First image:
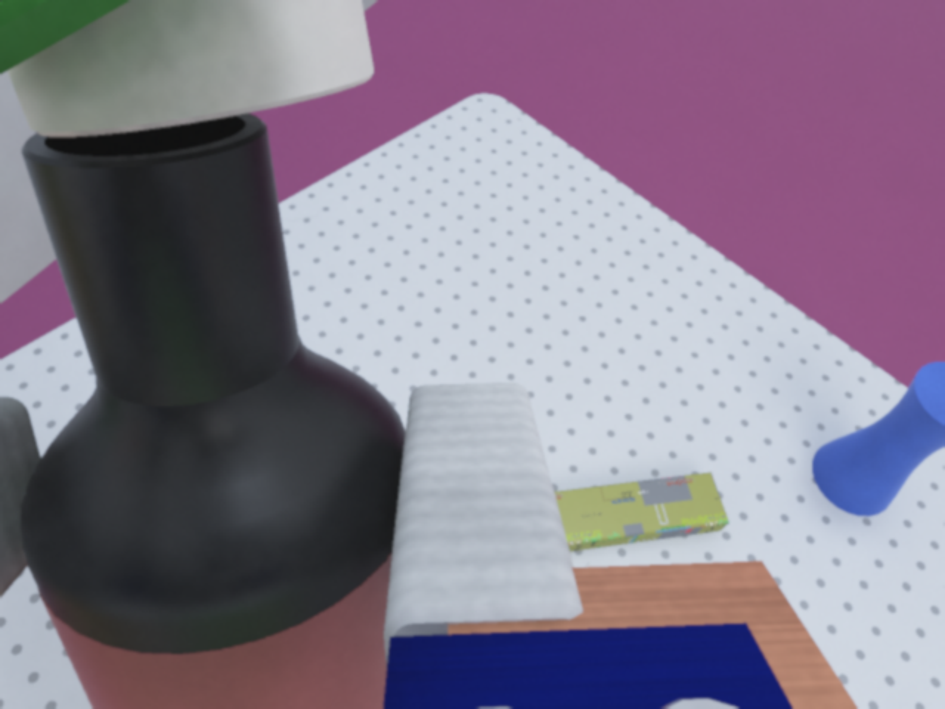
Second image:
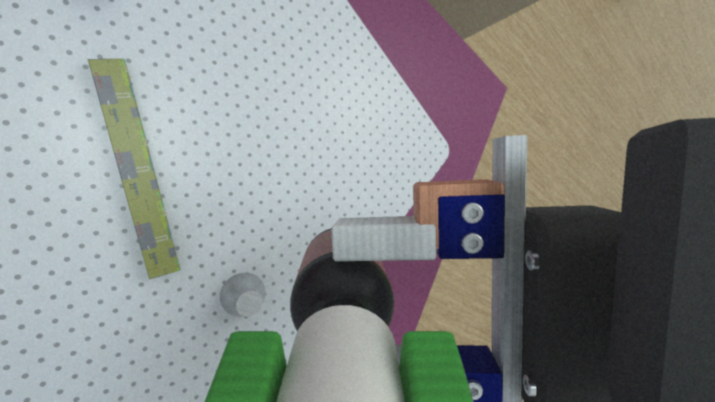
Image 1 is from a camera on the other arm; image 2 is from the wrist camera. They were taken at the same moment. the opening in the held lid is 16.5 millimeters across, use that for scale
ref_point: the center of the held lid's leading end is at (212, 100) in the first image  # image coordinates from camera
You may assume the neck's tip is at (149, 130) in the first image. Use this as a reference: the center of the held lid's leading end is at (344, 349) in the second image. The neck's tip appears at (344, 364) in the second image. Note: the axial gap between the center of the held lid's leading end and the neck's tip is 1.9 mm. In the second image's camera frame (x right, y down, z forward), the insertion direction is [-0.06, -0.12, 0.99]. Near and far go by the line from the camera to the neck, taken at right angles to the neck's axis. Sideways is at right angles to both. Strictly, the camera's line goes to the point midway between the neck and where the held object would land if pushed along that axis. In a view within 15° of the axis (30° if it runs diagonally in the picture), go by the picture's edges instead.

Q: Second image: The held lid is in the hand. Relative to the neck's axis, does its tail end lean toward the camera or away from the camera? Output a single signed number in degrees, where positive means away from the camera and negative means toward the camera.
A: 6.6
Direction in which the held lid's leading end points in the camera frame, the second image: [0.00, -0.24, 0.97]
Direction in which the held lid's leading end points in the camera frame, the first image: [0.12, 0.88, 0.46]
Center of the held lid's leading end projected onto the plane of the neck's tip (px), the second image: (344, 344)
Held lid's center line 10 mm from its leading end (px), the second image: (342, 388)
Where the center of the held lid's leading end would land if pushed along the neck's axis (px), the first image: (218, 129)
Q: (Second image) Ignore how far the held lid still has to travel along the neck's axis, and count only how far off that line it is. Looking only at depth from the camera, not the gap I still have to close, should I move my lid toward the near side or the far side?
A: Toward the far side.
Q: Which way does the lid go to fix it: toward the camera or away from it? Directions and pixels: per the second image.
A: Away from the camera, 4.6 mm.
